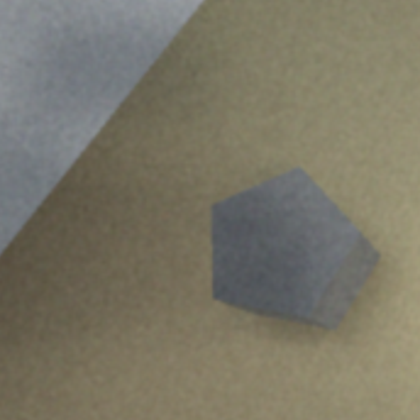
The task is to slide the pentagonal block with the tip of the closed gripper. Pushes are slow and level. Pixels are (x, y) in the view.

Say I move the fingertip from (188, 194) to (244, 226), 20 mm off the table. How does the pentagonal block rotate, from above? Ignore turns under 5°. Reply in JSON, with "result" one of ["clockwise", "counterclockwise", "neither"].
{"result": "neither"}
